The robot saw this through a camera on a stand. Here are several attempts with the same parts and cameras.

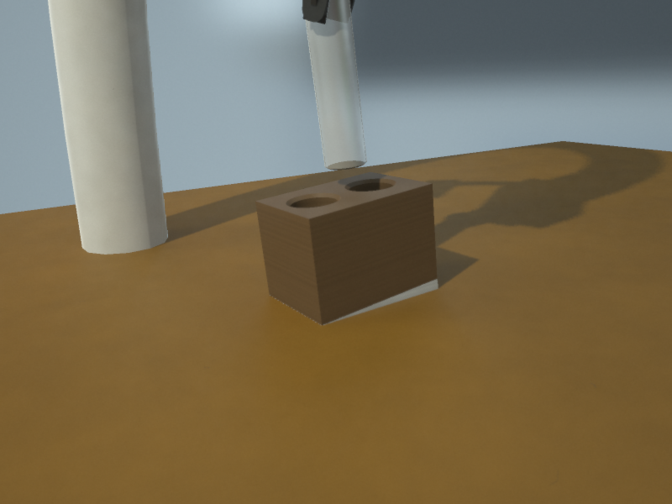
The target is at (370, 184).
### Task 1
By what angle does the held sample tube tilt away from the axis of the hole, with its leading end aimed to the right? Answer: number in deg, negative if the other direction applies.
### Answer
1
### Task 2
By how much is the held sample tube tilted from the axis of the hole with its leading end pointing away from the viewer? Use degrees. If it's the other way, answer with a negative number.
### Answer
1
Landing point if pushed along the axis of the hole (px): (347, 184)

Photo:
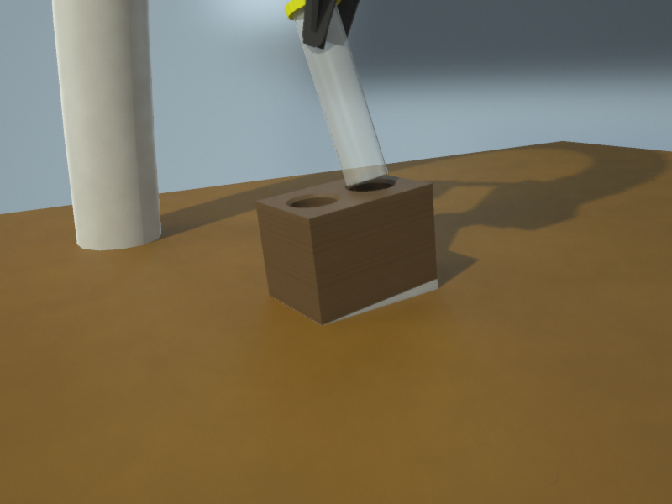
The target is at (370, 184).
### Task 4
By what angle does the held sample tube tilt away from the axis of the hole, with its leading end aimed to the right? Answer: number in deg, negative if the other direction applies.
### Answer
13
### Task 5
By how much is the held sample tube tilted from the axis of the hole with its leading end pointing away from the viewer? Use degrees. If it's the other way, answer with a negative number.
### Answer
-11
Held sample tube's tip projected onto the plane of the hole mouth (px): (368, 186)

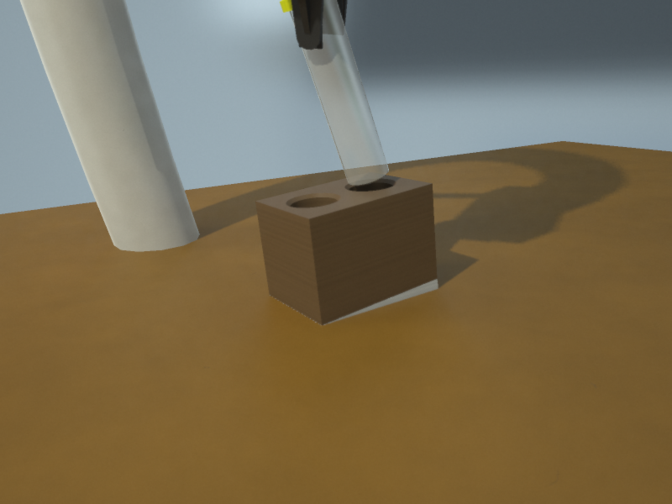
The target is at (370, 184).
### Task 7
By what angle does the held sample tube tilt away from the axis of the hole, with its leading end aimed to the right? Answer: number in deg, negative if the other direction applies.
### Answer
13
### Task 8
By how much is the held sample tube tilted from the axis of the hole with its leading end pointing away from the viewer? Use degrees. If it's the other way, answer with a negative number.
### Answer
7
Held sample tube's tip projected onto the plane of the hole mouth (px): (369, 184)

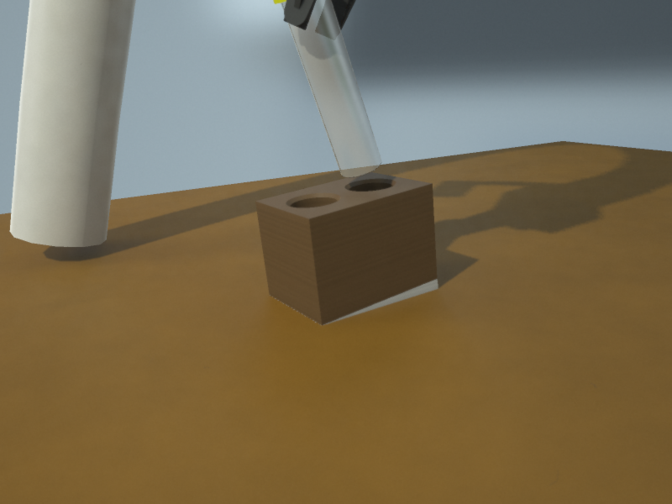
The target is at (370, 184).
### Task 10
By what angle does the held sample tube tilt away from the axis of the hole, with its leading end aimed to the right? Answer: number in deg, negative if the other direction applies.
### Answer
13
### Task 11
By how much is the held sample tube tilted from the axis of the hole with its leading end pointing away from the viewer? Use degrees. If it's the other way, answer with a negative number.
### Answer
9
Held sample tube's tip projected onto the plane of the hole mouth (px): (363, 184)

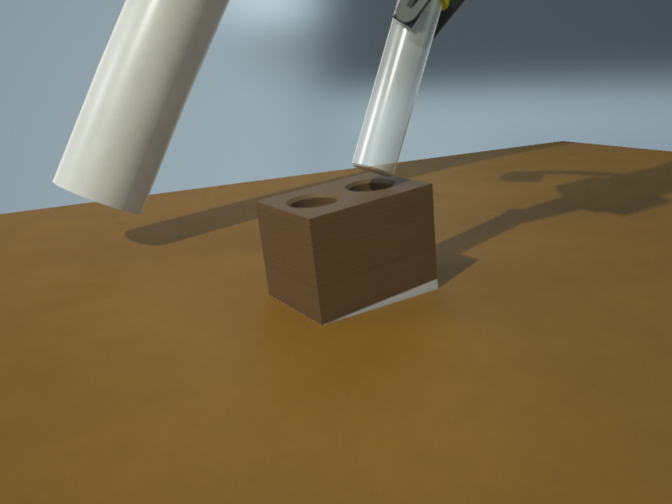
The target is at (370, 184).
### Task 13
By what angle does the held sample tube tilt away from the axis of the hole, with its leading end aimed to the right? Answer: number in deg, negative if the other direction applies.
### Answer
-21
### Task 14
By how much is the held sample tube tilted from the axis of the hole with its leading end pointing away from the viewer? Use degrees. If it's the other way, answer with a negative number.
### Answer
-18
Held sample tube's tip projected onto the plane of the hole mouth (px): (373, 187)

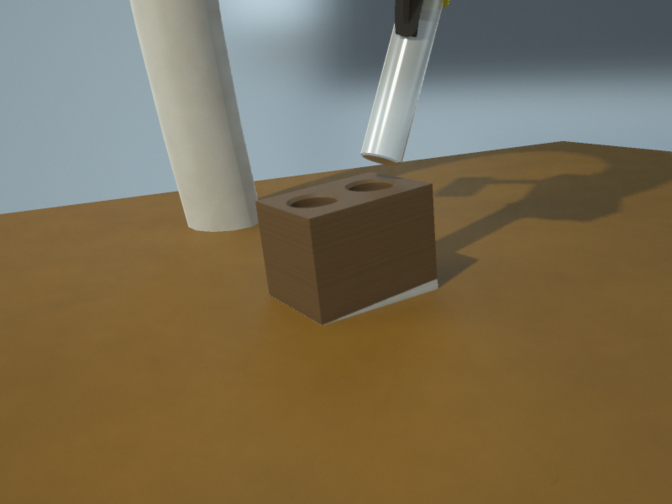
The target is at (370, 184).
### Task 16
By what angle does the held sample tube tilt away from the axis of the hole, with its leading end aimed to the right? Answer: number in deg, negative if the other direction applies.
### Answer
-19
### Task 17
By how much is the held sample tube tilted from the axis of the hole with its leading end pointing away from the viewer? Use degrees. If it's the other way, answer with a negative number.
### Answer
-21
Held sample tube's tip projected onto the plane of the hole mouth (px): (382, 180)

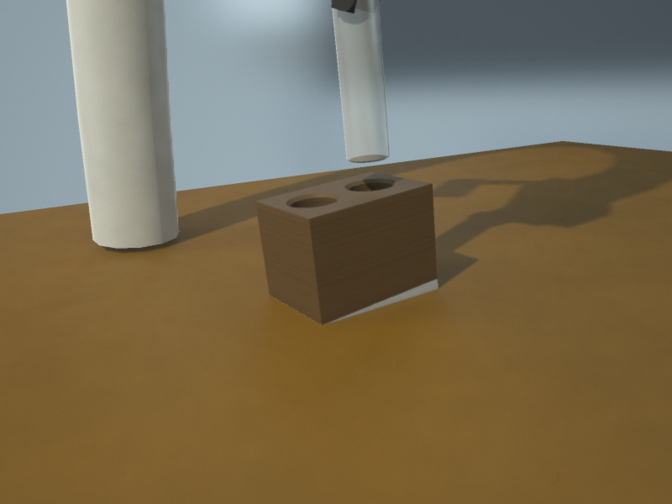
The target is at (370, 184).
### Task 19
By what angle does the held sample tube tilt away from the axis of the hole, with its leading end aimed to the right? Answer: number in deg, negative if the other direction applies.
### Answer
0
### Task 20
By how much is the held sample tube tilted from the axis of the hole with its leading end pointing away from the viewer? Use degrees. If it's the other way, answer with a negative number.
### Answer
0
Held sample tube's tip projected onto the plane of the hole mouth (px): (370, 184)

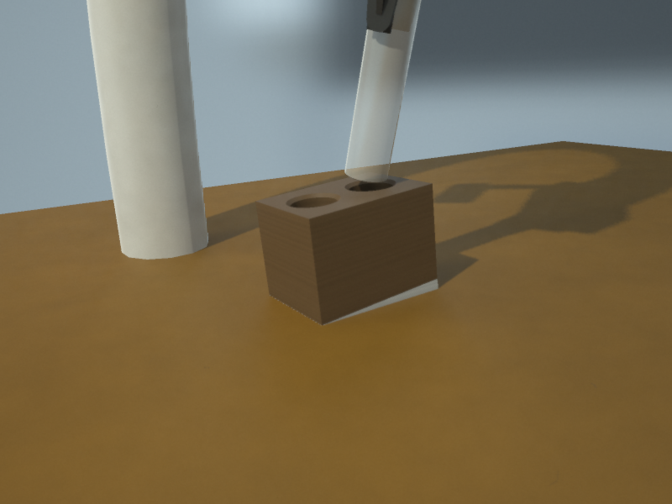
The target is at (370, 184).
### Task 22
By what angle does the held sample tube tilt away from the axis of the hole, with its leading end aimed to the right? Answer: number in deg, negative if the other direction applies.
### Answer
-14
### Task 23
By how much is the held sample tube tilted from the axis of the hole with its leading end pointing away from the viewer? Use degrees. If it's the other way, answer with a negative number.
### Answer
6
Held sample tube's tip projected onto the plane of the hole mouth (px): (366, 186)
